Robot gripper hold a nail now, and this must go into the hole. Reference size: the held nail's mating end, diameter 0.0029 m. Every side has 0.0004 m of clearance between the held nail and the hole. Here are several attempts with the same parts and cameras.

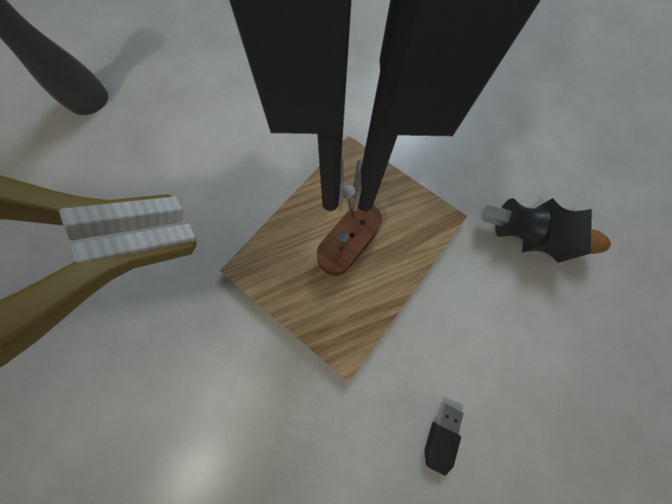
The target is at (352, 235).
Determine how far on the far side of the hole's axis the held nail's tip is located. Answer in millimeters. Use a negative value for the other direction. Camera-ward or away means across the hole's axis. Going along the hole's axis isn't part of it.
+4.0
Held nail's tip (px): (353, 218)
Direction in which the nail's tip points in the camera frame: [0.12, 0.28, 0.95]

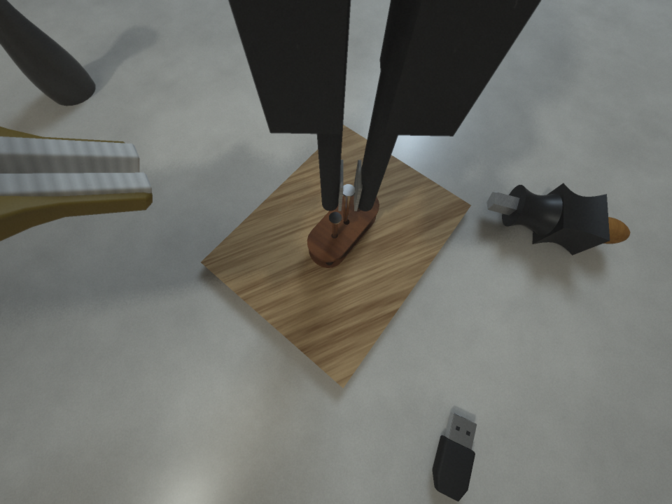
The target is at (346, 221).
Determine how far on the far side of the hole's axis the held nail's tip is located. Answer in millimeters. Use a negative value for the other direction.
-0.3
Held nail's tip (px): (344, 222)
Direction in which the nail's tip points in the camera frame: [-0.02, 0.35, 0.93]

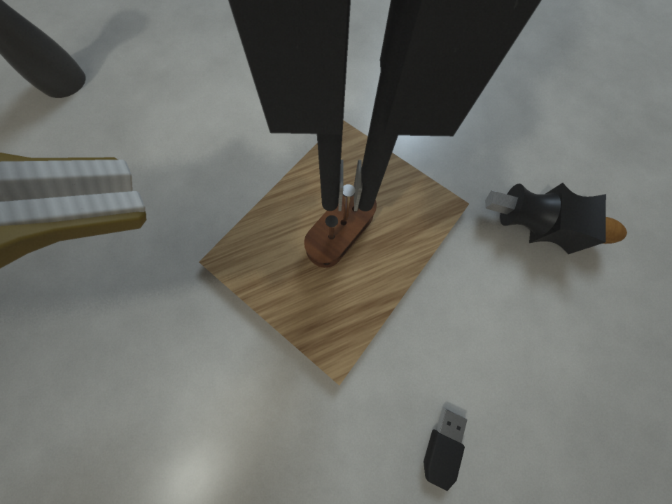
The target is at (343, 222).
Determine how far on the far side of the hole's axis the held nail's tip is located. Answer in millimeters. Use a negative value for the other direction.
+0.7
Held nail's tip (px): (345, 221)
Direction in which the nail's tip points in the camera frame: [-0.02, 0.34, 0.94]

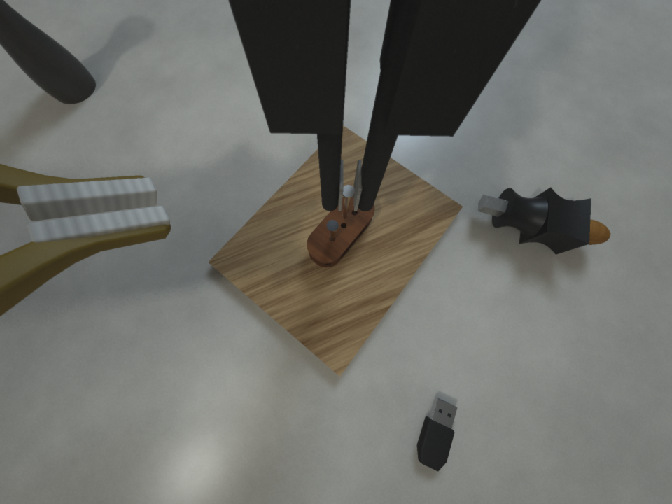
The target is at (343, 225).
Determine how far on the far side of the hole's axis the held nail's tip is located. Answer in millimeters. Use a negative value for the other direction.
+0.2
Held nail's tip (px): (344, 218)
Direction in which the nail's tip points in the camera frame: [-0.02, 0.28, 0.96]

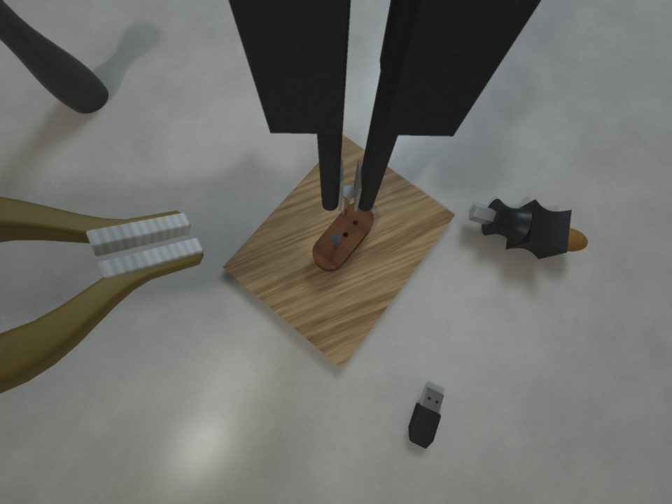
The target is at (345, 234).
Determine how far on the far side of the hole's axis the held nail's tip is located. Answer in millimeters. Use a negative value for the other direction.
+2.9
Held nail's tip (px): (344, 216)
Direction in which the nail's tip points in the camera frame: [-0.02, 0.23, 0.97]

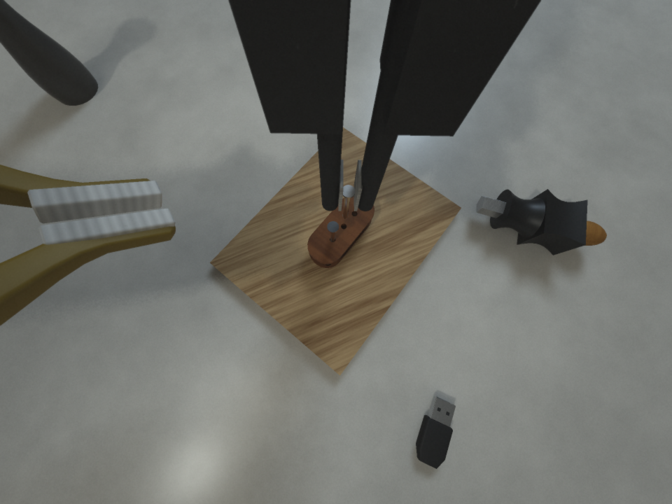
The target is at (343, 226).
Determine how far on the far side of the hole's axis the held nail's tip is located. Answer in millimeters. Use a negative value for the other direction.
0.0
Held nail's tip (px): (344, 218)
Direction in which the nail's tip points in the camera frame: [-0.02, 0.28, 0.96]

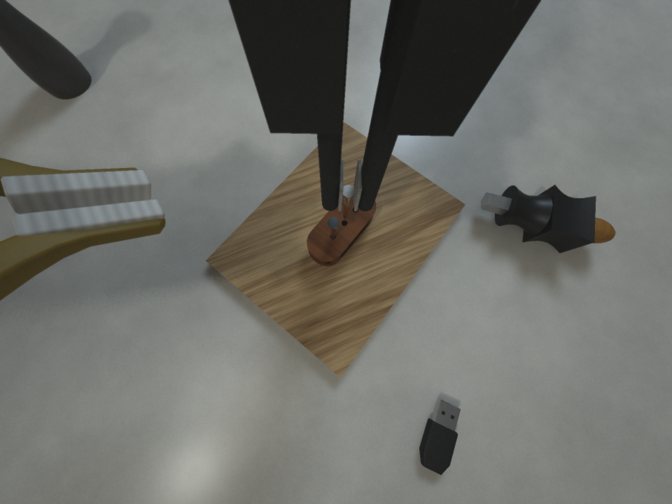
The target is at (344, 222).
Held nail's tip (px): (344, 218)
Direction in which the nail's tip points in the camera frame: [-0.02, 0.28, 0.96]

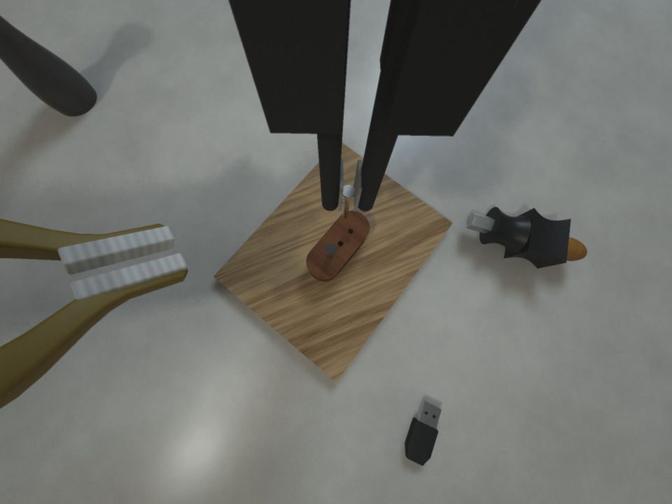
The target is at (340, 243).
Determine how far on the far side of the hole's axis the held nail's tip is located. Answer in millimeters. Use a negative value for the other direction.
+9.0
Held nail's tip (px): (344, 218)
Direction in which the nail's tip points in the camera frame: [-0.02, 0.28, 0.96]
